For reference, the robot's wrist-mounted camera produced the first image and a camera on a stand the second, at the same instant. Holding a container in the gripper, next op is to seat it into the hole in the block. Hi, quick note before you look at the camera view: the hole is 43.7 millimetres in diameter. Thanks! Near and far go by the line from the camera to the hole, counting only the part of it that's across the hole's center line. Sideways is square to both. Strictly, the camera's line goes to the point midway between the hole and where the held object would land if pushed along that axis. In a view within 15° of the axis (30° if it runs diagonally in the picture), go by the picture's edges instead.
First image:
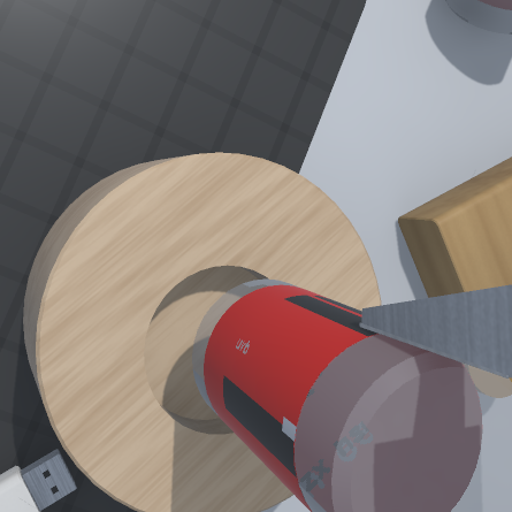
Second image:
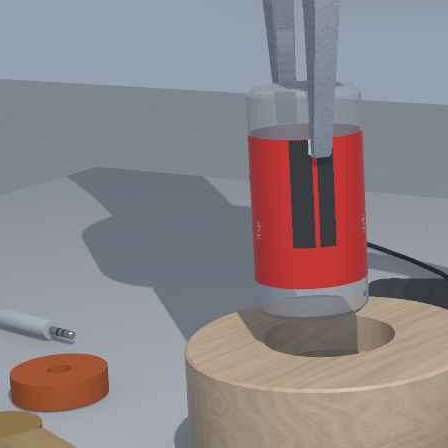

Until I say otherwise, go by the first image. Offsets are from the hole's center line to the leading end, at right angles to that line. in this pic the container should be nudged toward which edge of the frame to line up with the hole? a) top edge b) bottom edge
b
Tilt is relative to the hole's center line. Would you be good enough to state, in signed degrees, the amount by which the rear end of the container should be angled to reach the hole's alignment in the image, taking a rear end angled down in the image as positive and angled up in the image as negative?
-2°
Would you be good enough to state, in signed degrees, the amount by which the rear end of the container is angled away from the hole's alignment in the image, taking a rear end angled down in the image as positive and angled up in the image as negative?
+2°
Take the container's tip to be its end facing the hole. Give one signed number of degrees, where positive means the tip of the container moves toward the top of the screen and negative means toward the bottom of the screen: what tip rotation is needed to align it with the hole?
-2
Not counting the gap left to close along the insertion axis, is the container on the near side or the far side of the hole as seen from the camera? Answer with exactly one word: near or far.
far
